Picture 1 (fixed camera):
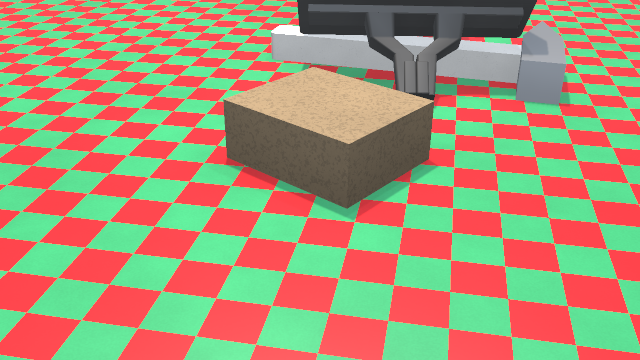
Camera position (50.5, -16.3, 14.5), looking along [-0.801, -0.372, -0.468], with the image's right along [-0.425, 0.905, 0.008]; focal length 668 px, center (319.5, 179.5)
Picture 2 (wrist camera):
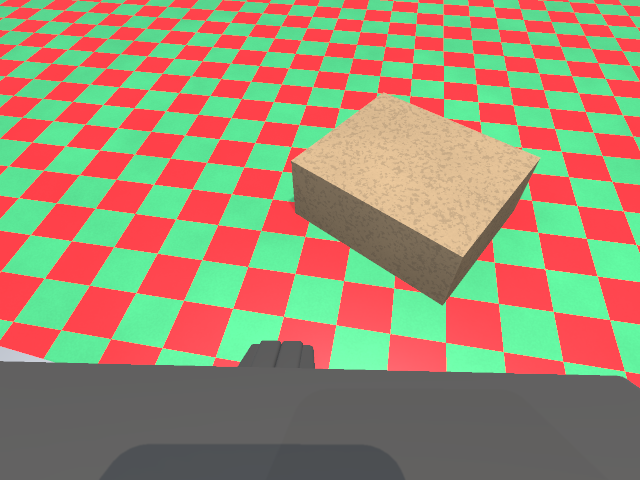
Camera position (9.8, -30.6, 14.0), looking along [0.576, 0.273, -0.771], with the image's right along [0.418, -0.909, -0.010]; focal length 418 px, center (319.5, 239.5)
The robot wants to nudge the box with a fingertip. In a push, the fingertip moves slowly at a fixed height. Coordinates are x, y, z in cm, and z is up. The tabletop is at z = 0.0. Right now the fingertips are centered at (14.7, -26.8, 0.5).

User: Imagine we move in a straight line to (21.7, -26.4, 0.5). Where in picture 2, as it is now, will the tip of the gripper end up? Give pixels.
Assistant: (349, 215)

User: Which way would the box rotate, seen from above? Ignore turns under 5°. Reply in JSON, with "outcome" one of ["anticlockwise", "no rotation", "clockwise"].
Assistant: {"outcome": "clockwise"}

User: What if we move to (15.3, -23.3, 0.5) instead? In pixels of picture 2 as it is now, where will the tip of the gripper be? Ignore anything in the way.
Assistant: (206, 304)

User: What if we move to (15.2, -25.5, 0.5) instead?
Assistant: (256, 329)

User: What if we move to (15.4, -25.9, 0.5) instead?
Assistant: (269, 330)

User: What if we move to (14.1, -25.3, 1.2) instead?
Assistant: (232, 345)
